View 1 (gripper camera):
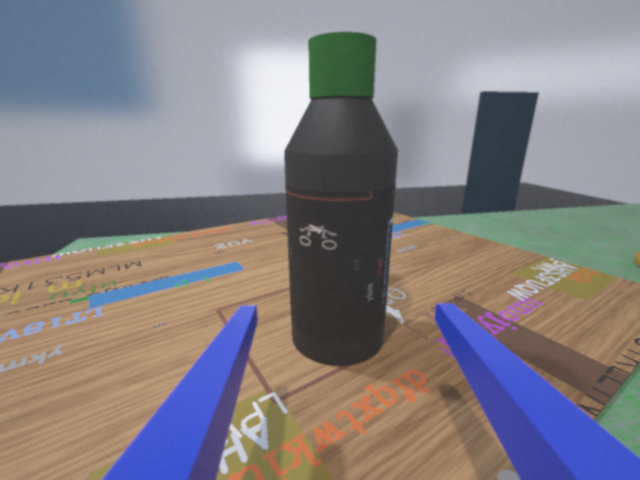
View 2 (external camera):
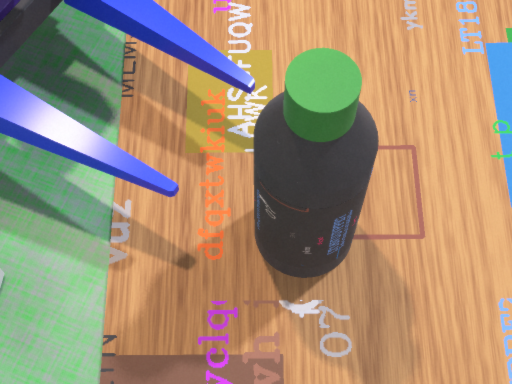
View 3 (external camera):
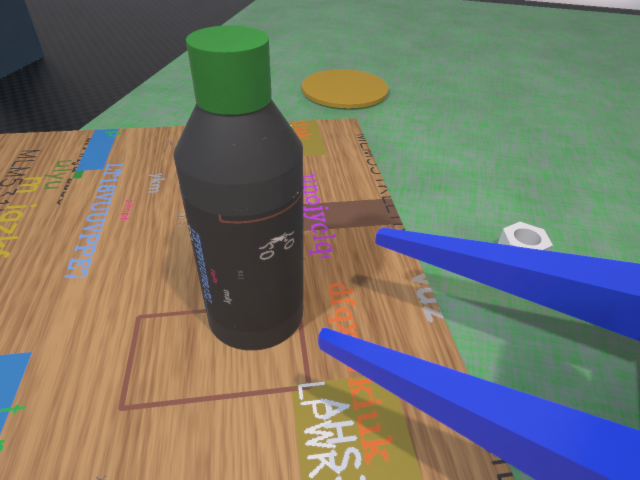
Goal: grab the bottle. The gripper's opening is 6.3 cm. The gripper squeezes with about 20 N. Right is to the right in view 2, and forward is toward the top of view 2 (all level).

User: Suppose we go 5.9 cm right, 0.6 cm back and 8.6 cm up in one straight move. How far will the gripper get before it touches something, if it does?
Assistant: About 6.3 cm
